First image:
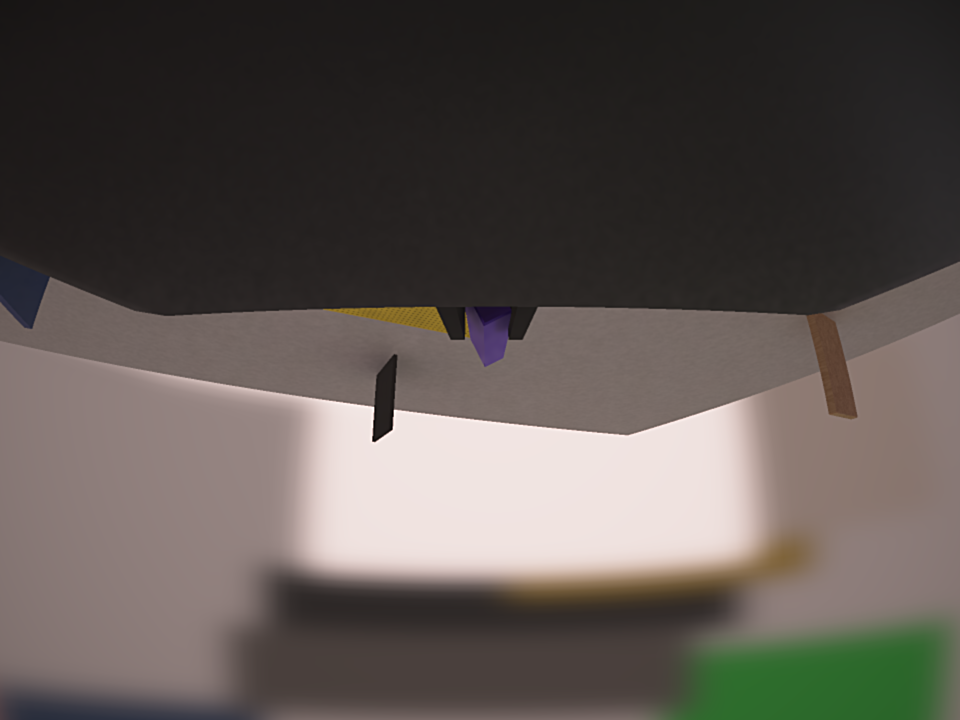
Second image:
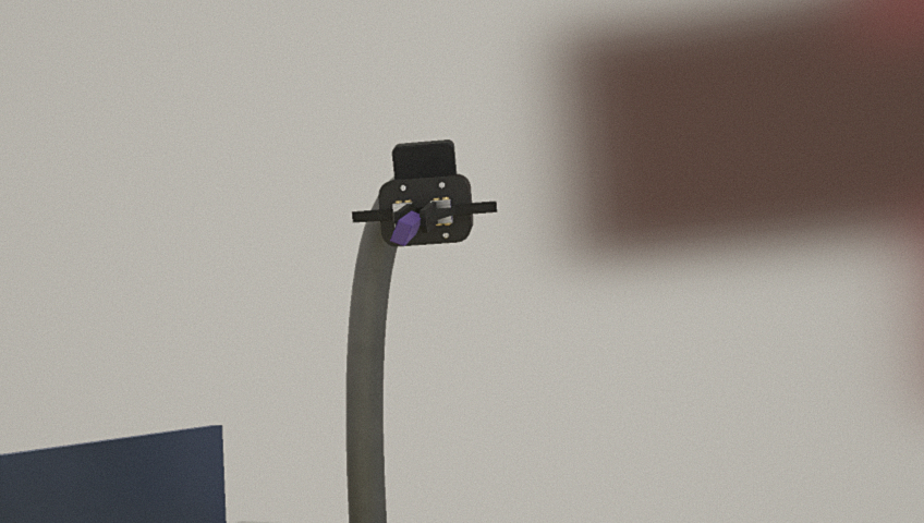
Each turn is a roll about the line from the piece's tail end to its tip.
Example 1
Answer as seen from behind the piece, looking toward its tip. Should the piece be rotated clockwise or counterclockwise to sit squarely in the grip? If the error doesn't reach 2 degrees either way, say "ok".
Clockwise
